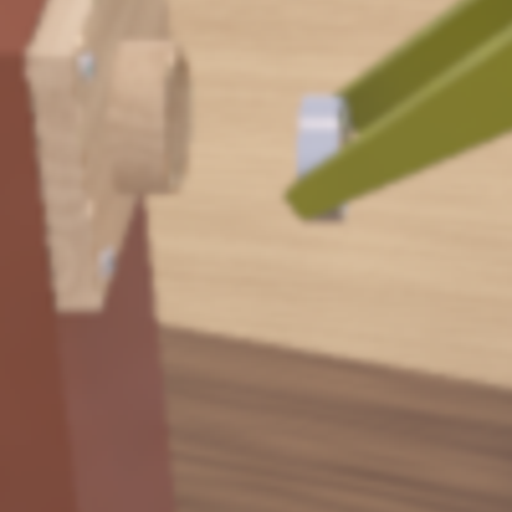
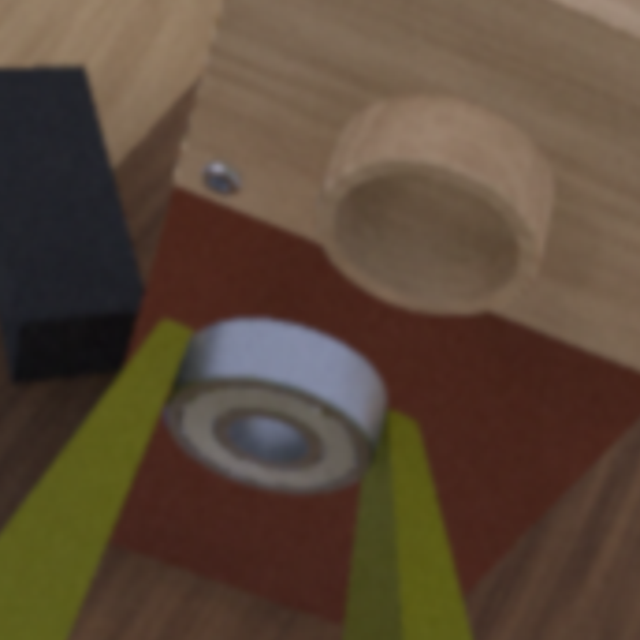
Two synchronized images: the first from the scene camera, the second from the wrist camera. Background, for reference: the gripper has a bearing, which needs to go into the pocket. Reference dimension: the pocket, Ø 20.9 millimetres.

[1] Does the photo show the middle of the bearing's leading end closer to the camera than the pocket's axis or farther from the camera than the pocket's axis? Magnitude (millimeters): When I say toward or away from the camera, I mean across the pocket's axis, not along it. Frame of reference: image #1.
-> Closer, 7.5 mm
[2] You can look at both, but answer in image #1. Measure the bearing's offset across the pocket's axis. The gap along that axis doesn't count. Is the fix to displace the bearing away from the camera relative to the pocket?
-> Yes
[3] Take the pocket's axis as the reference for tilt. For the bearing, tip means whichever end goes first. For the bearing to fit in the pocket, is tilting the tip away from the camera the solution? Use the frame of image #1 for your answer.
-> Yes
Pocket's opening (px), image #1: (178, 119)
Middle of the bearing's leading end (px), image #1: (304, 159)
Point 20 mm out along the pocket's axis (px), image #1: (297, 123)
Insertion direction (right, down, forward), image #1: [-0.99, -0.05, 0.14]
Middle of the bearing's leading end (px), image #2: (283, 383)
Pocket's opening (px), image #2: (425, 243)
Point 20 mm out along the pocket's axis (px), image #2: (381, 391)
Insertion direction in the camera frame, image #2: [0.22, -0.80, 0.56]
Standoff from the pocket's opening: 22.6 mm
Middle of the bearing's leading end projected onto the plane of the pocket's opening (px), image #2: (341, 215)
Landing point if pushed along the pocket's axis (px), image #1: (169, 155)
